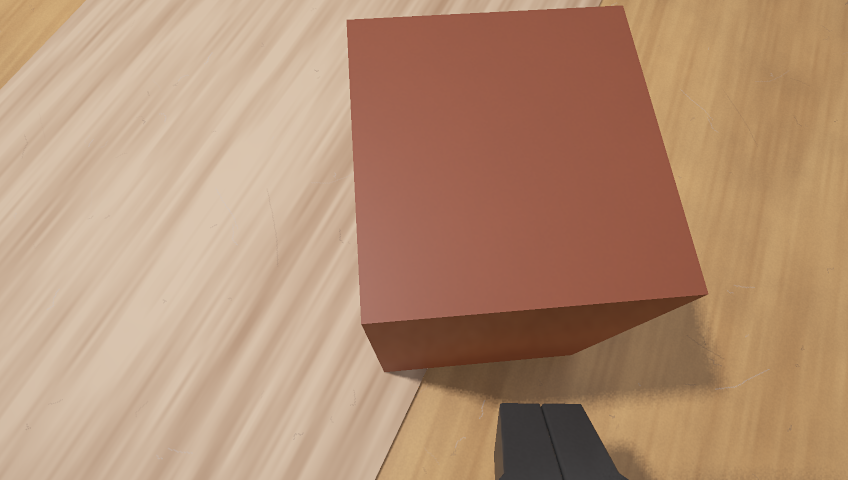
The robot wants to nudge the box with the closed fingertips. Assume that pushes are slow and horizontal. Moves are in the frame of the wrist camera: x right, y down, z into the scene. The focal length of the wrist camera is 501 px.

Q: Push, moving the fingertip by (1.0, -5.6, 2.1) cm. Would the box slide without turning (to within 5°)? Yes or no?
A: No

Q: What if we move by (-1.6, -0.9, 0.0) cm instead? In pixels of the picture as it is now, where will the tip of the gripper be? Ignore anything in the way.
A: (468, 394)

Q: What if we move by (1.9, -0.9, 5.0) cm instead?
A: (557, 346)

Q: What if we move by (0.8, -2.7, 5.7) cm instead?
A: (523, 292)

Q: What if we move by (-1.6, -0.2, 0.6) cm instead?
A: (468, 415)

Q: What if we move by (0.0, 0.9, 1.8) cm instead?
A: (522, 437)

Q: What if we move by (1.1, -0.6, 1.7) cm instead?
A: (565, 383)

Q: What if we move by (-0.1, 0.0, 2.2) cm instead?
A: (514, 401)
